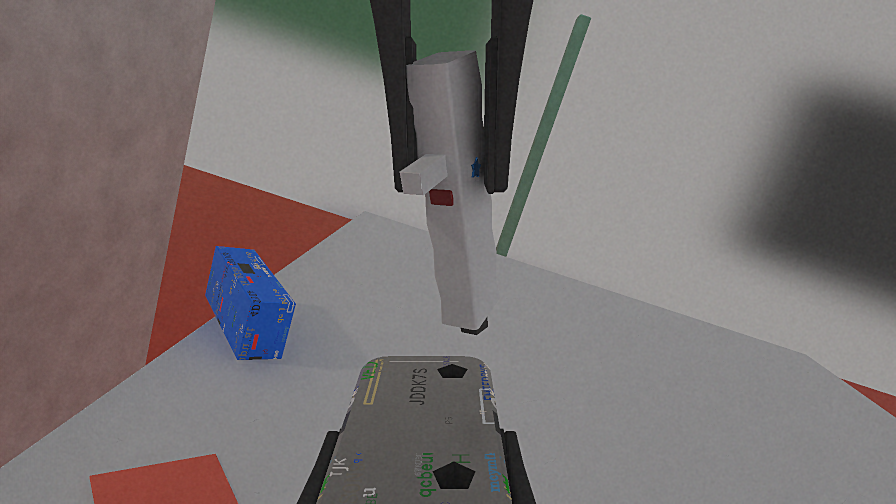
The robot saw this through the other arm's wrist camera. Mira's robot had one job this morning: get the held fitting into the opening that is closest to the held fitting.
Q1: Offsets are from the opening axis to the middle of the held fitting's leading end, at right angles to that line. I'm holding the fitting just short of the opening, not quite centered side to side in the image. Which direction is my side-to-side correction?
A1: Leftward.

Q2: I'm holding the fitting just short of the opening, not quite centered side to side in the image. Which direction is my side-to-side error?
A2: Rightward.

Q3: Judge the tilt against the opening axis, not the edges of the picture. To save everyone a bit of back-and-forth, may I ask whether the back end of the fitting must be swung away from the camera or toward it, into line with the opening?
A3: Away

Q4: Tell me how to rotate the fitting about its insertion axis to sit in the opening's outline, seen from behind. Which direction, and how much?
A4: Counterclockwise, 27 degrees

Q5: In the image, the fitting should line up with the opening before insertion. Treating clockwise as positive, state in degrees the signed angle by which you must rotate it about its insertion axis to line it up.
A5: -27°

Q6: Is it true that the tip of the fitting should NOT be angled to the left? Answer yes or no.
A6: no

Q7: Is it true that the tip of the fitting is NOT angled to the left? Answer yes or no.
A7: yes

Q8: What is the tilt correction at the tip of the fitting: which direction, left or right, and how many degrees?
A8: Left, 6°

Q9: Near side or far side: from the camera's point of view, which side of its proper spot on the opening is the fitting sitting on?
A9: Near side
